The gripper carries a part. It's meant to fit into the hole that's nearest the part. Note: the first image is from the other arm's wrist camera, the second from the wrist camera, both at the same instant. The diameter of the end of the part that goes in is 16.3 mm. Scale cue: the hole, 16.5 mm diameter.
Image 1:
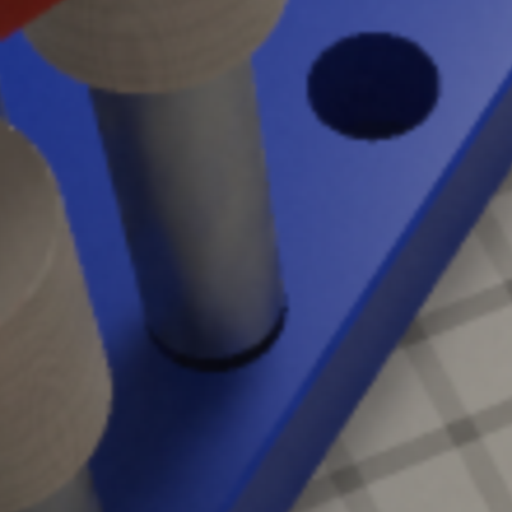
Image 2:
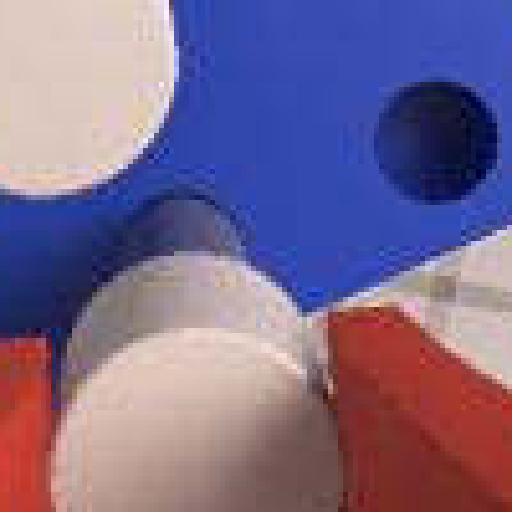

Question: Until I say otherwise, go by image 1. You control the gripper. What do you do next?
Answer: It's lined up and straight, so guide it straight in.
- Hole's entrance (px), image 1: (216, 310)
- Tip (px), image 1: (213, 296)
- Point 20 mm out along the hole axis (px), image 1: (198, 216)
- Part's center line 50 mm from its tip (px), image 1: (160, 24)
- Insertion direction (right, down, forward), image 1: [0.02, 0.49, 0.87]
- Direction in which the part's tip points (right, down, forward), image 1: [0.02, 0.49, 0.87]
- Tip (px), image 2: (180, 259)
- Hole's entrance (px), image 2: (180, 254)
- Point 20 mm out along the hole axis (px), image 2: (183, 291)
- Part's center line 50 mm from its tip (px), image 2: (188, 363)
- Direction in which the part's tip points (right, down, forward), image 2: [-0.06, -0.03, 1.00]
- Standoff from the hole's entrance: 3.1 mm
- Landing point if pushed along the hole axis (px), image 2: (180, 254)
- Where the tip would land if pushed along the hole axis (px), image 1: (215, 310)
